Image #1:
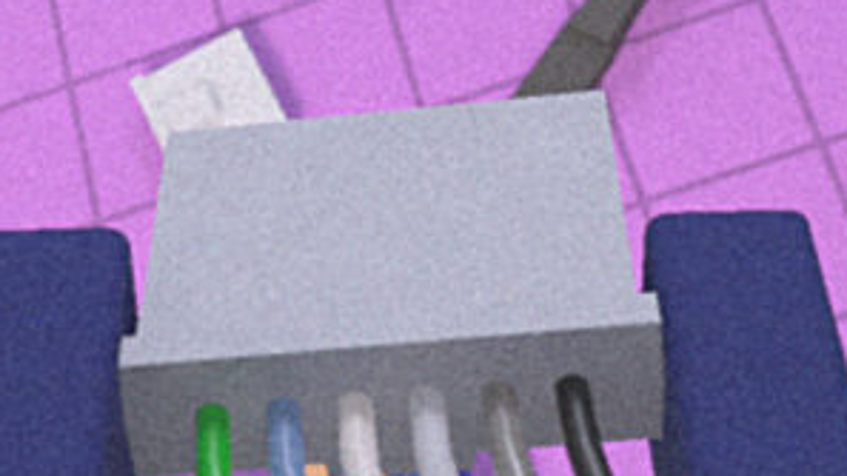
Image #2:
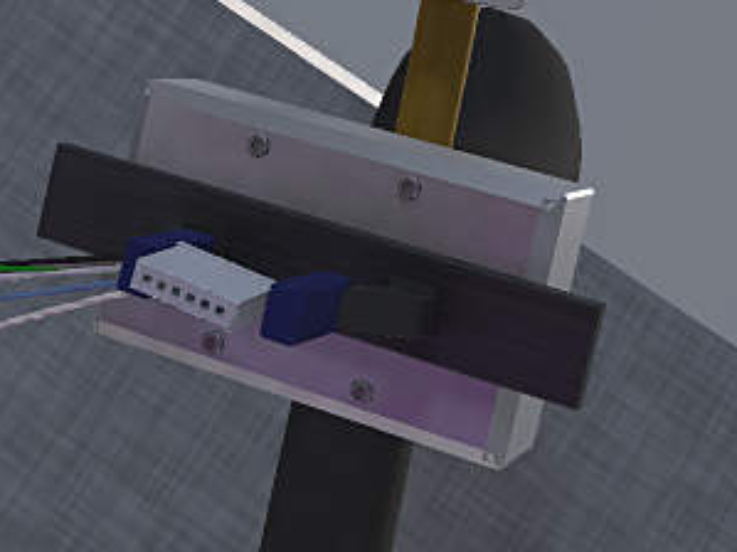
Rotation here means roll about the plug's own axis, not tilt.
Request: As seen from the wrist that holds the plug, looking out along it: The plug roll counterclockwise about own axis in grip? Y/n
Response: yes

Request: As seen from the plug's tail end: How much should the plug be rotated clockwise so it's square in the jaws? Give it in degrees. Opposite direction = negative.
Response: 5
